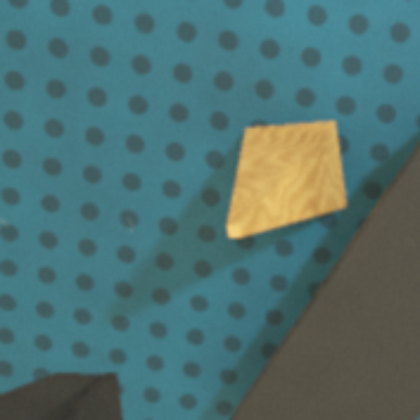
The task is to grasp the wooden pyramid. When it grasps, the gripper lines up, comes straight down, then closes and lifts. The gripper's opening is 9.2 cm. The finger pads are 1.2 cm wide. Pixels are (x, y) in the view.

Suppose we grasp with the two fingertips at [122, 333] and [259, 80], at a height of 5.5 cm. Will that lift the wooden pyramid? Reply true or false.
false
